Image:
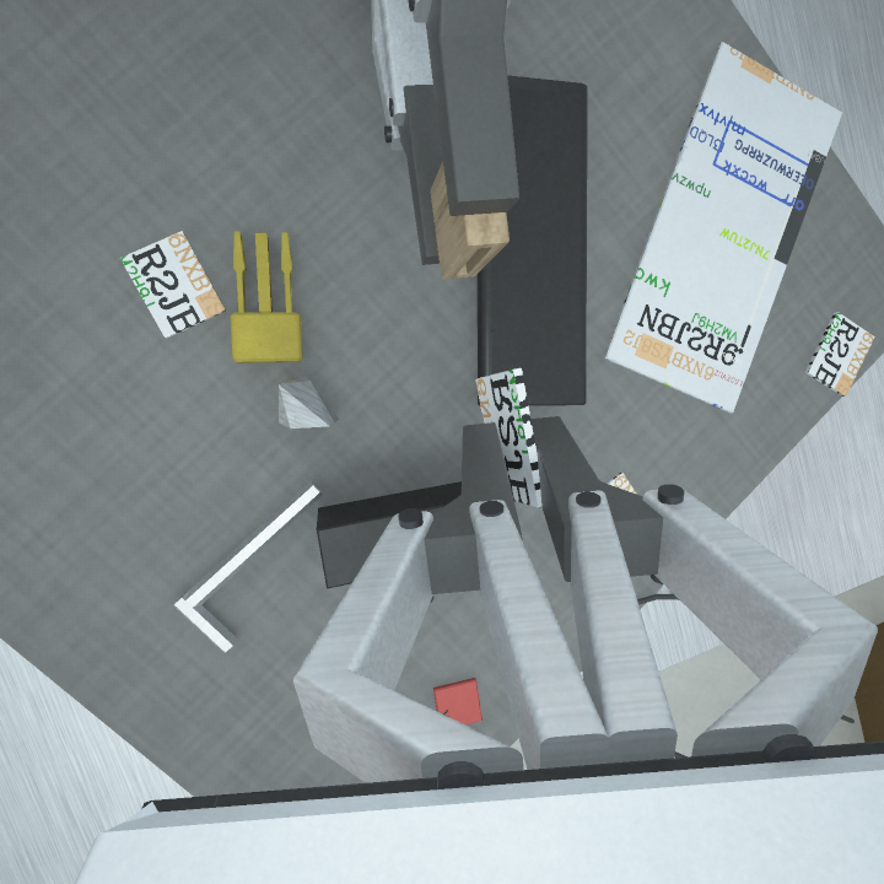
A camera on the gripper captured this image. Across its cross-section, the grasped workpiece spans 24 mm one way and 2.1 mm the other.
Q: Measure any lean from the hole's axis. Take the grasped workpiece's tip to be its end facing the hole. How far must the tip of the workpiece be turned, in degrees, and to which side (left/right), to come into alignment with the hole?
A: 3 degrees, right
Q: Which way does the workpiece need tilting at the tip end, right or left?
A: Right
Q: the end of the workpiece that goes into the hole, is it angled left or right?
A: left
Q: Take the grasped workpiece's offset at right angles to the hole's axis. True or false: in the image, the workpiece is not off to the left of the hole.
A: True
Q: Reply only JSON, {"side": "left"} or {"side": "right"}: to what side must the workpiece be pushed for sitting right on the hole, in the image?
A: {"side": "left"}
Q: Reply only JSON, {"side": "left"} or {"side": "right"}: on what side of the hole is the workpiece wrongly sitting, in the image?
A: {"side": "right"}
